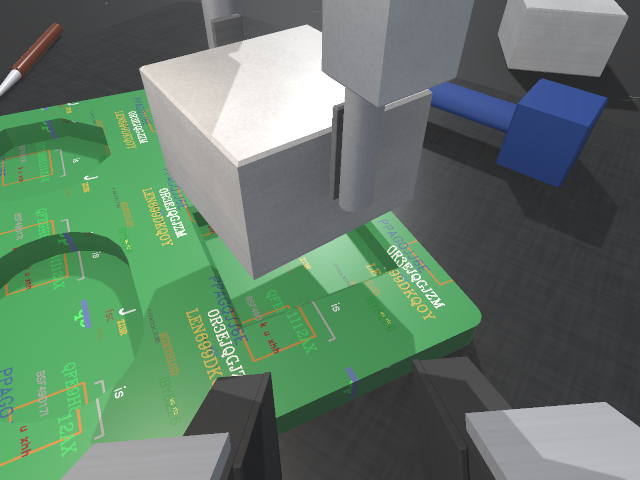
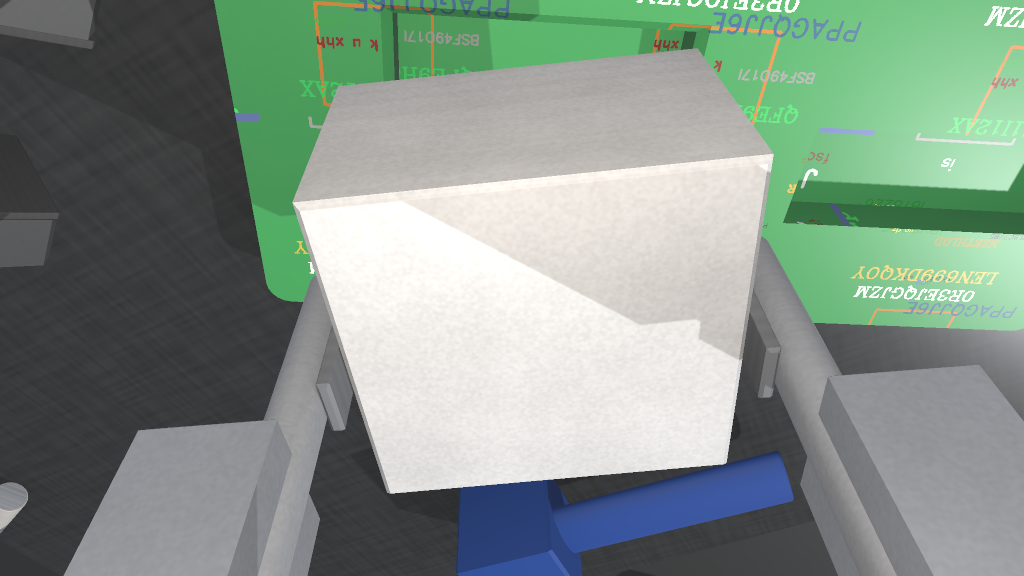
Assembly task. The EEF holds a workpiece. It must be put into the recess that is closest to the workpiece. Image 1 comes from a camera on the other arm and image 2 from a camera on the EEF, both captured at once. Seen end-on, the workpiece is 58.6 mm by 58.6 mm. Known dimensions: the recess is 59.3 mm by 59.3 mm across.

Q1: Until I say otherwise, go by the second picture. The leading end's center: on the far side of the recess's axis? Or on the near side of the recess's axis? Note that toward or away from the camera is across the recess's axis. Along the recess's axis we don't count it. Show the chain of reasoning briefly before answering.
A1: The second picture: leading end at (529,217), recess at (533,163)
The first picture: leading end at (286,188), recess at (290,235)
Let g be the gap along the axis, d the offset away from the second picture's camera, and s the offset to the right in the second picture
s ≈ -1.6 mm
In the second picture it looks 9.9 mm out along the axis: 0.48 g + 0.88 d + 0.01 s = 9.9
In the first picture it looks 15.7 mm out along the axis: 0.71 g + 0.37 d + 0.59 s = 15.7
Solving: g = 24.5 mm, d = -2.1 mm
Answer: Near side
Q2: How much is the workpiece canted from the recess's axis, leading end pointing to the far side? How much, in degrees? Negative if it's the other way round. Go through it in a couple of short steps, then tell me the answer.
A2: If it were straight, the workpiece would be seen about 33° from end-on
It's seen about 32° from end-on
Its rear end leans 33 - 32 = 1° to the near side, so its leading end points to the far side
Answer: 1
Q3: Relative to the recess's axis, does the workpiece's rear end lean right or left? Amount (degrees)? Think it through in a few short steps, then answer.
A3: Leading end at (529,217)
30 mm back along its center line: (541,320)
If it were straight, that would be at (537,322)
The difference has a component of 4.0 px right
At about 6.43 px/mm, that's 4.0 / 6.43 = 0.6 mm
Its rear end leans asin(0.6 / 30) = 1° that way, so its leading end points left
Answer: Right, 1°
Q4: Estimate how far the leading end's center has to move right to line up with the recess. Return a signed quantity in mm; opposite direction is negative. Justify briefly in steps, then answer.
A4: Leading end at (529,217), recess at (533,163)
Gap along the axis ≈ 24.4 mm
Pushed straight in, it lands at (525,155)
Its miss has a component of 7.4 px left
Scale that way ≈ 4.62 px/mm
Offset = 7.4 / 4.62 = 1.6 mm
Answer: 1.6
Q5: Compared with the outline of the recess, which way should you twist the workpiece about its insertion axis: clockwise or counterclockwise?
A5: Twist it clockwise.
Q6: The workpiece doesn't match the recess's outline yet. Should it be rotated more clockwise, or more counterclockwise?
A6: It should be rotated more clockwise.
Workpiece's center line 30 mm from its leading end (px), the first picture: (282,106)
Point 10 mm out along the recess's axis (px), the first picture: (290,215)
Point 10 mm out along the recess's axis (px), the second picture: (535,187)
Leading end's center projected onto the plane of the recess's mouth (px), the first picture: (288,239)
